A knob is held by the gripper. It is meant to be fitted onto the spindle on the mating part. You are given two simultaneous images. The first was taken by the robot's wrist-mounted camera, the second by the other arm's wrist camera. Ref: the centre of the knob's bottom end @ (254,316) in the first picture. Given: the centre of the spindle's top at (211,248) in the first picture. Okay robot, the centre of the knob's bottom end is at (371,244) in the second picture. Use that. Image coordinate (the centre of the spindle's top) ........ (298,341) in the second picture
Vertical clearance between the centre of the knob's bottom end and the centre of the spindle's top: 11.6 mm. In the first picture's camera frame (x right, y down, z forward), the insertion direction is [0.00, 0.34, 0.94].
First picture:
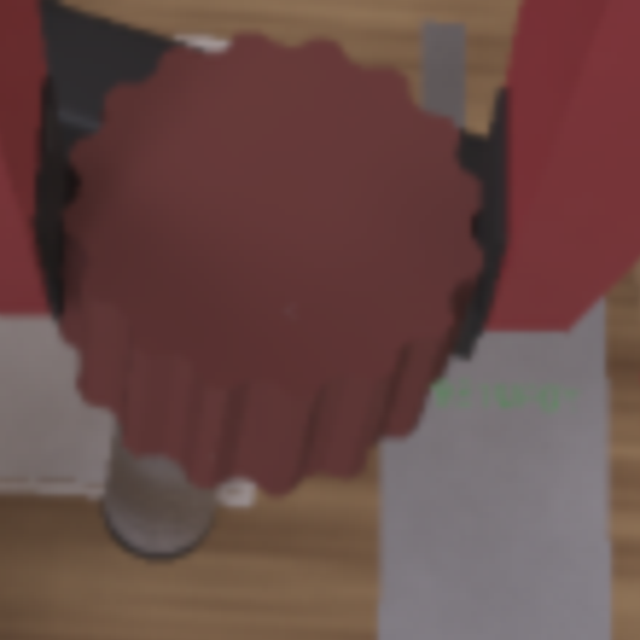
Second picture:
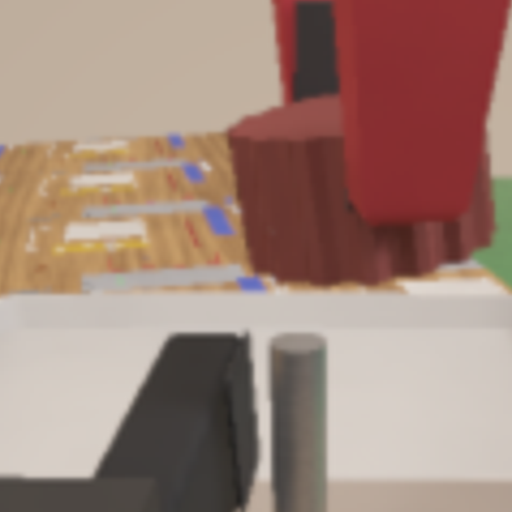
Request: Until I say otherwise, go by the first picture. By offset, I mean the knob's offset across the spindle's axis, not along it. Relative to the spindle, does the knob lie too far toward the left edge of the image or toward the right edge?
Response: It lies too far toward the right edge.
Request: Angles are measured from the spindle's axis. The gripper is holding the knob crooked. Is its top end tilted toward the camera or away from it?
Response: away
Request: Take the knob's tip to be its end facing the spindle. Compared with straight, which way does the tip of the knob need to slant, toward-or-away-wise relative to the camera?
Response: Away from the camera
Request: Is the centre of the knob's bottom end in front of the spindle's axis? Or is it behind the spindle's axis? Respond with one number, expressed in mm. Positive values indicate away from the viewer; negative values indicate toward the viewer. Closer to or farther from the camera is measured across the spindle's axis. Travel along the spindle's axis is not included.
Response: -9
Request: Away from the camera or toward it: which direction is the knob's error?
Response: Toward the camera.
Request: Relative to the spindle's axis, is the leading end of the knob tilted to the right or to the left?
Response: right
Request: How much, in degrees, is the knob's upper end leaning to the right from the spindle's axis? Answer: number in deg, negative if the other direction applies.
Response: -2
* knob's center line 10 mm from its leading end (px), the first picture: (265,257)
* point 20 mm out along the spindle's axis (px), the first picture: (230,160)
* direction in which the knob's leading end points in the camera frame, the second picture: [0.11, 0.89, 0.45]
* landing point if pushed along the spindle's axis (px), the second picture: (369,328)
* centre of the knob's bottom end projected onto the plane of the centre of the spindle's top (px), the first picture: (242,360)
